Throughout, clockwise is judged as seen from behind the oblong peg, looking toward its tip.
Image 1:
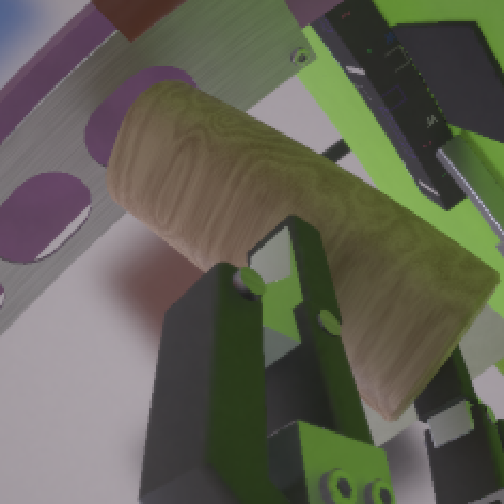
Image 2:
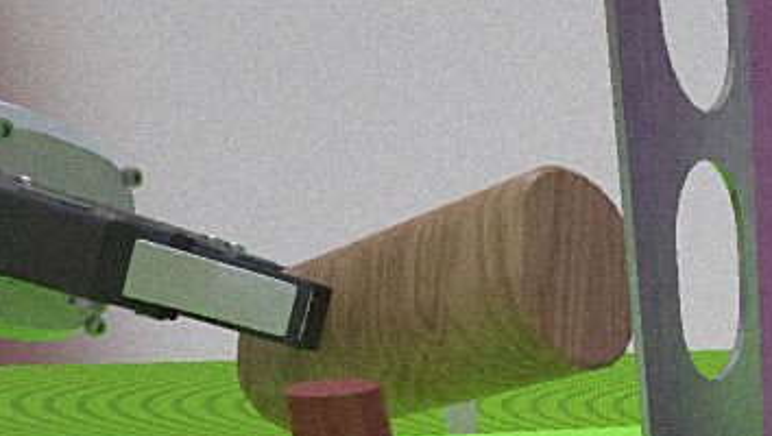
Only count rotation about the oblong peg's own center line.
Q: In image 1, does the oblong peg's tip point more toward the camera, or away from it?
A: away
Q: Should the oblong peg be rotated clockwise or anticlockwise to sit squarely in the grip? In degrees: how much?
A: clockwise, 16°
